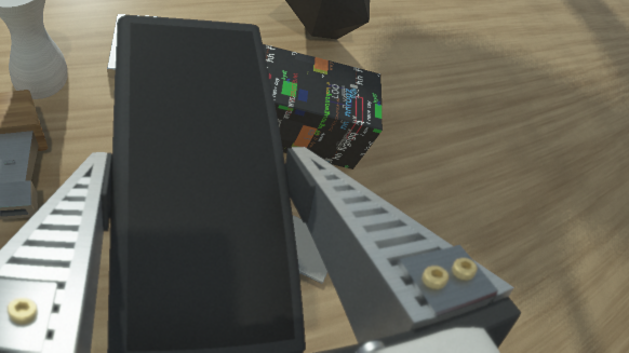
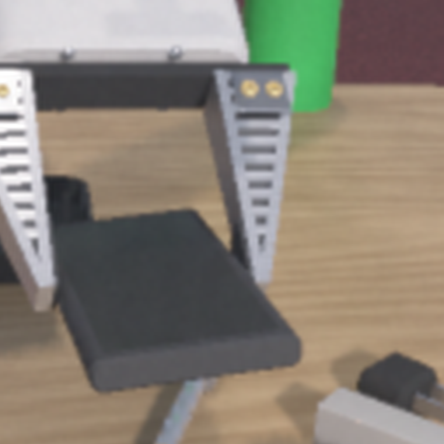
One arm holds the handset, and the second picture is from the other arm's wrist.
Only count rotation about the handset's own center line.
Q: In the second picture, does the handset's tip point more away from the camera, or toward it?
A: toward

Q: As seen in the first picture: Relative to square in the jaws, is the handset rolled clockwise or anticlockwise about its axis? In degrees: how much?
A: clockwise, 7°
